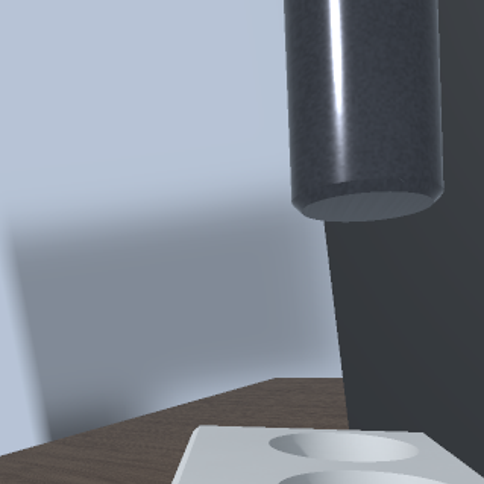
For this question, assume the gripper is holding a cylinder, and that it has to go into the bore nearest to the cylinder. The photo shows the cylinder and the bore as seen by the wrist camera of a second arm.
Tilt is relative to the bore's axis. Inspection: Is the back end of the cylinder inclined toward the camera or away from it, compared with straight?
The back end is inclined 5° away from the camera.

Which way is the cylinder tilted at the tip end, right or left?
Right

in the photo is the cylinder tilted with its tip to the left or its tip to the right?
right

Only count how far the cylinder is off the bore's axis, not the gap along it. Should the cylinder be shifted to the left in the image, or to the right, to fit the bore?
It should be shifted to the left.

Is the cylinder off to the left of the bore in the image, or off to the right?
It's off to the right.
